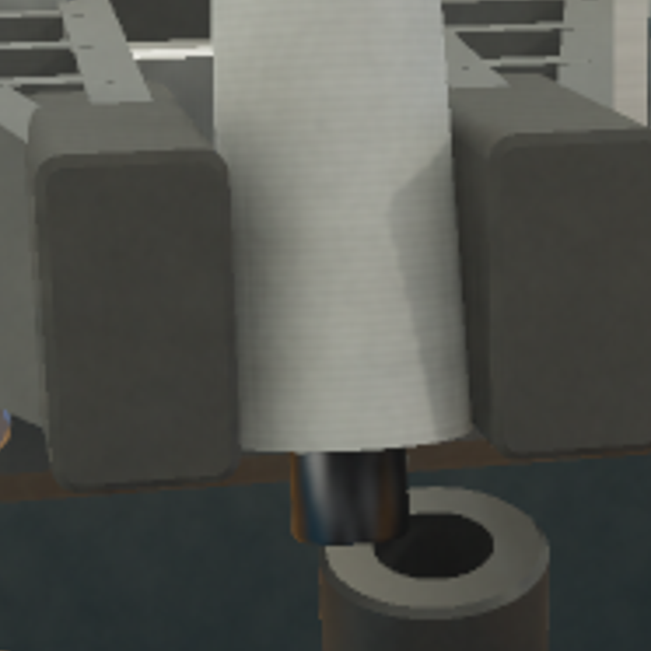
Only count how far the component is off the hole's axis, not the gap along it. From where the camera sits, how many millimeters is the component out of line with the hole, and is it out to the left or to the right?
3.9 mm, to the left
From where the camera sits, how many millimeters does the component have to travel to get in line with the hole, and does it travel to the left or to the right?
3.9 mm, to the right
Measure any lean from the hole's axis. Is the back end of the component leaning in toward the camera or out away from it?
away
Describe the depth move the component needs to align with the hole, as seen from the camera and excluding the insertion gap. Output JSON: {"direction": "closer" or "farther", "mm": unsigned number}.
{"direction": "farther", "mm": 0.7}
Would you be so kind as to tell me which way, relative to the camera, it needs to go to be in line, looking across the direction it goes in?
Away from the camera
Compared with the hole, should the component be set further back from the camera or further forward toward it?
Further back
